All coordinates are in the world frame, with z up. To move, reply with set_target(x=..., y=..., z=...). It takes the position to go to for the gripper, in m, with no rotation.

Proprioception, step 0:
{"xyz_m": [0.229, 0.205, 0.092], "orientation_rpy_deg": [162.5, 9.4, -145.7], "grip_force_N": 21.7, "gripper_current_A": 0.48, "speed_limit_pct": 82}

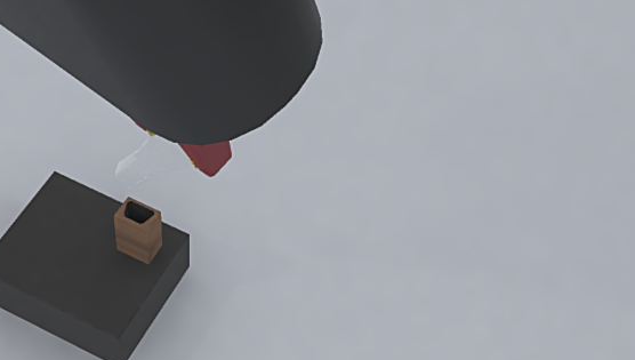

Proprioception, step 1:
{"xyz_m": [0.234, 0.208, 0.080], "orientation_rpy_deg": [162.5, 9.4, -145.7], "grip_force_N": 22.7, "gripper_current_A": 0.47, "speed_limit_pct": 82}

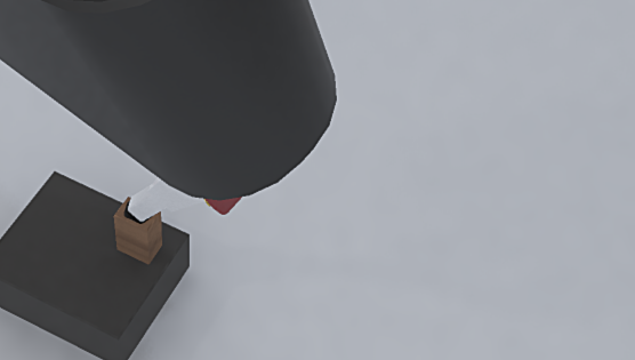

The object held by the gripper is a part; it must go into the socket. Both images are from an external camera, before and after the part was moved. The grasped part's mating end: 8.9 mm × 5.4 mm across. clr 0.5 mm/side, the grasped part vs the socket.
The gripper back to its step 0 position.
set_target(x=0.229, y=0.205, z=0.092)

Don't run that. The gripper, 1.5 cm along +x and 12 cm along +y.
set_target(x=0.249, y=0.328, z=0.080)
